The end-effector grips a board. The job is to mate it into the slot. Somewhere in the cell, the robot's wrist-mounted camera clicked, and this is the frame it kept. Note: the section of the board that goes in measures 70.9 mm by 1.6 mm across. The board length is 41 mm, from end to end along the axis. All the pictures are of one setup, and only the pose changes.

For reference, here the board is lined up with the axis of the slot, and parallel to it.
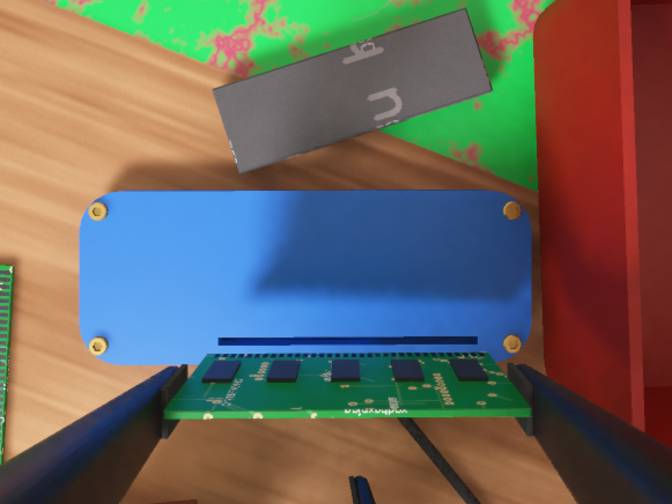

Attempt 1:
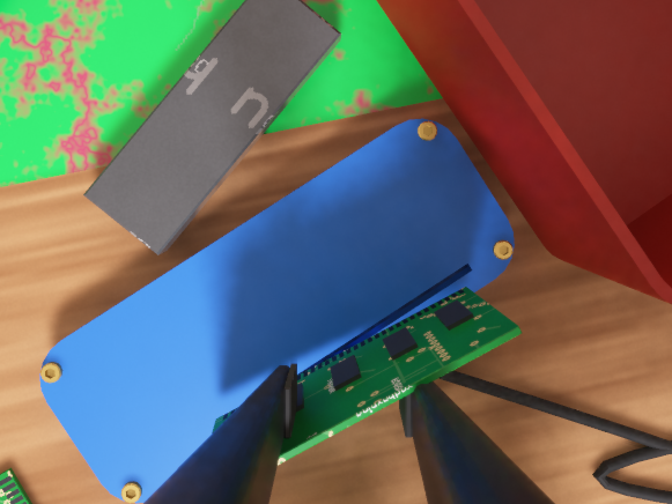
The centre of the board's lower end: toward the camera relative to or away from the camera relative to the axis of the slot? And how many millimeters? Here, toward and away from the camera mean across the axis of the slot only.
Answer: Away, 1.6 mm
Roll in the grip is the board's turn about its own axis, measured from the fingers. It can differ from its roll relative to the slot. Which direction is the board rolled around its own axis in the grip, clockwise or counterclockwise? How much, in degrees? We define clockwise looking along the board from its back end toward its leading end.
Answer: Counterclockwise, 26.7 deg
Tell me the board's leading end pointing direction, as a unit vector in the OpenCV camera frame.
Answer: [-0.10, -0.03, 0.99]
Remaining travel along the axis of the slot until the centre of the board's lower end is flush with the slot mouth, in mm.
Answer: Hard to tell when looking along the axis: probably 0 to 7 mm. A side view would settle it.

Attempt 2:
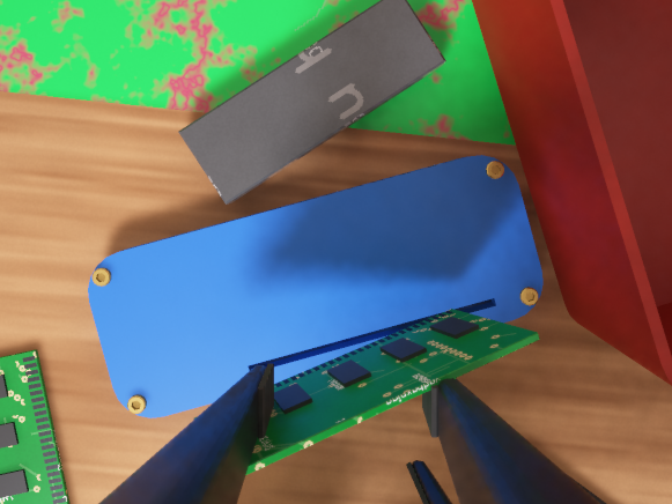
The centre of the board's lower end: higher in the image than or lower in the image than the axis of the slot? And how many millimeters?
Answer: Lower, 2.0 mm
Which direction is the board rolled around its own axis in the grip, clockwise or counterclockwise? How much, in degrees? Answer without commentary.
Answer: Counterclockwise, 18.6 deg
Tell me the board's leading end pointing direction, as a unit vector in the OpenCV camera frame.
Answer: [-0.31, 0.07, 0.95]
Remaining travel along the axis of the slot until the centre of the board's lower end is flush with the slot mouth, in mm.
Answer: Hard to tell when looking along the axis: probably 2 to 23 mm. A side view would settle it.

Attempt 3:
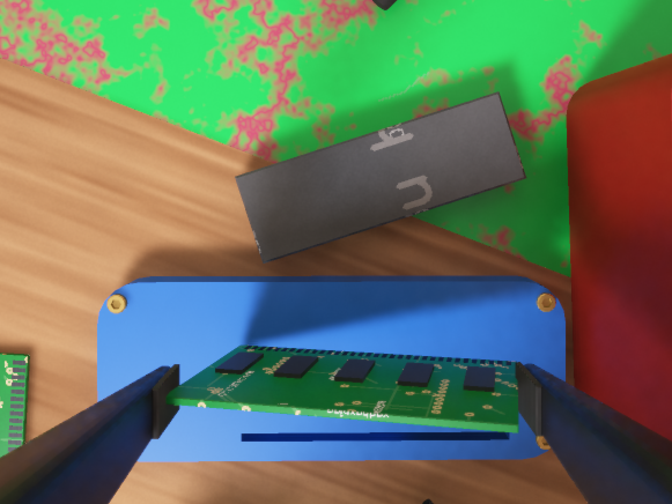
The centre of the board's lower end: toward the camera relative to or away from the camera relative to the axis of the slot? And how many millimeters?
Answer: Toward, 24.2 mm
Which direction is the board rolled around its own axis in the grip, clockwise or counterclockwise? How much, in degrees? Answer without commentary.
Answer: 0.0 deg
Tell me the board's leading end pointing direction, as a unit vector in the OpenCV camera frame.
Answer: [0.22, -0.01, 0.98]
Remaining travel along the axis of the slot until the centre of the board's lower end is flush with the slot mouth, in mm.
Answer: 9.2 mm

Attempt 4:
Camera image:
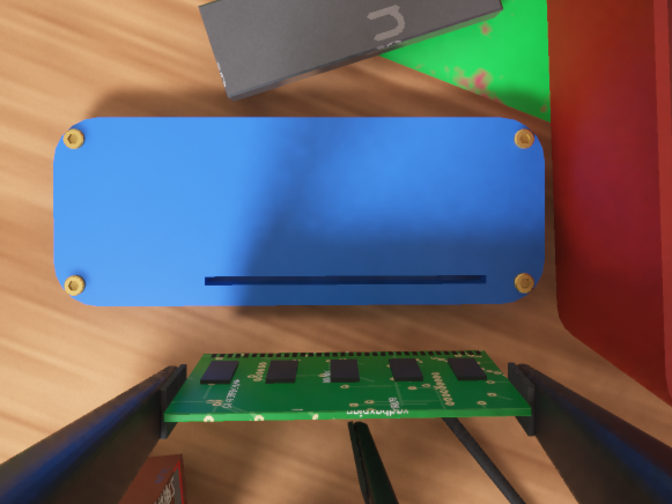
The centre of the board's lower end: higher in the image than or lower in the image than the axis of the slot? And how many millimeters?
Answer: Lower, 18.8 mm
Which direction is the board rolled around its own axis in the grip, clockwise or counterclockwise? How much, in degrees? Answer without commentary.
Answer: 0.0 deg
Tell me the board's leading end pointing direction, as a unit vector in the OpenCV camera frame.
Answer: [-0.04, -0.01, 1.00]
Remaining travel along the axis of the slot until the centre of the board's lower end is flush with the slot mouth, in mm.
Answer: Hard to tell when looking along the axis: probably 0 to 4 mm. A side view would settle it.

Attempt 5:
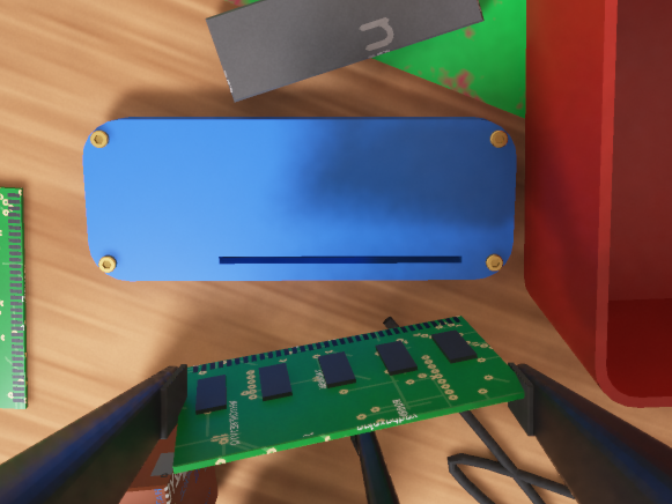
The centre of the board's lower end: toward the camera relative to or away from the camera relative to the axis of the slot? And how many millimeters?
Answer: Away, 12.3 mm
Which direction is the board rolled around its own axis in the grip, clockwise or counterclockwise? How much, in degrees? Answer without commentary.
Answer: Counterclockwise, 6.5 deg
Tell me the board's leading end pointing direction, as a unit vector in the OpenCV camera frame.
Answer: [-0.20, -0.17, 0.97]
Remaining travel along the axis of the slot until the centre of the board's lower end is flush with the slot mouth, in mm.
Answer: 31.6 mm

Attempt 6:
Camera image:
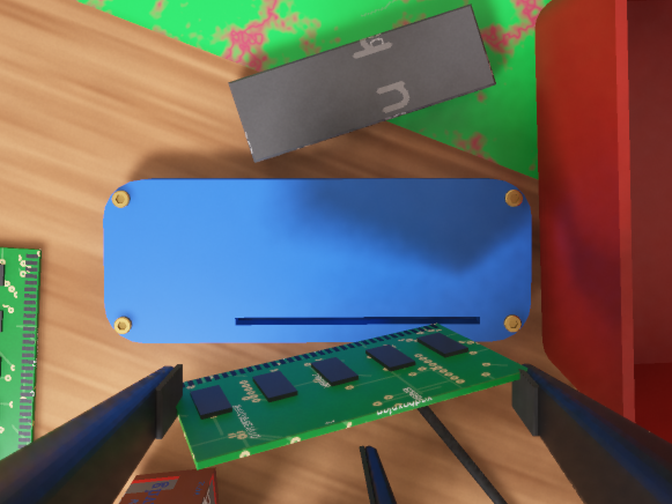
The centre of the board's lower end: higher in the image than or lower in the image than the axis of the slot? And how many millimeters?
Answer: Lower, 1.3 mm
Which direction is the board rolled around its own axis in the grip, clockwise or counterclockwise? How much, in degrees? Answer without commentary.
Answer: Counterclockwise, 6.1 deg
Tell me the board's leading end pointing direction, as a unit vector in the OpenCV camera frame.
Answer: [-0.38, -0.04, 0.92]
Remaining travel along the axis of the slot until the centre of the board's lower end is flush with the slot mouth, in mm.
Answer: Hard to tell when looking along the axis: probably 10 to 32 mm. A side view would settle it.

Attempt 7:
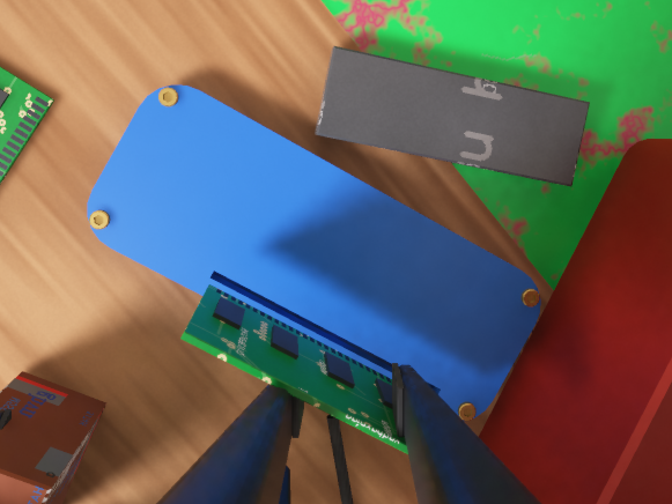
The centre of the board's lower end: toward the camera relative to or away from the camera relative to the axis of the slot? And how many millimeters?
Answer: 0.0 mm
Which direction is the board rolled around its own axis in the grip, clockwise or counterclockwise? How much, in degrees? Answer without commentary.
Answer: Clockwise, 29.4 deg
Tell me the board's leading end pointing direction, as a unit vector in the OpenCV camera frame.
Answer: [-0.10, -0.05, 0.99]
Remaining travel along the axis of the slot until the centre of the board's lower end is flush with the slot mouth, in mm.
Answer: 14.9 mm
